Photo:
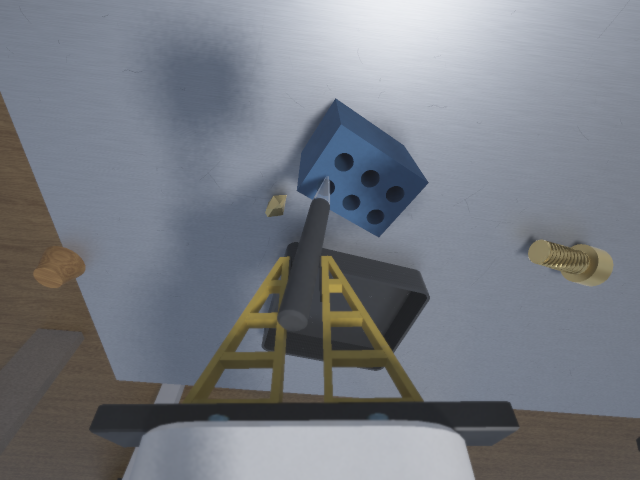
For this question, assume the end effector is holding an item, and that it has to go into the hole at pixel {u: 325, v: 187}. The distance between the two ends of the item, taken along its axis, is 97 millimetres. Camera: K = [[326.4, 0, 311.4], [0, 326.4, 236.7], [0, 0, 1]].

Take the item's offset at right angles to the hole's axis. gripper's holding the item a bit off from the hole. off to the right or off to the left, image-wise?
to the right

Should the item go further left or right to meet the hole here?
left

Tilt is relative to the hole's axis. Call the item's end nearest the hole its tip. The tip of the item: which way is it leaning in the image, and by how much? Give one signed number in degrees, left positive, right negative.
-7°

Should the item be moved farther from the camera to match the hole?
Yes
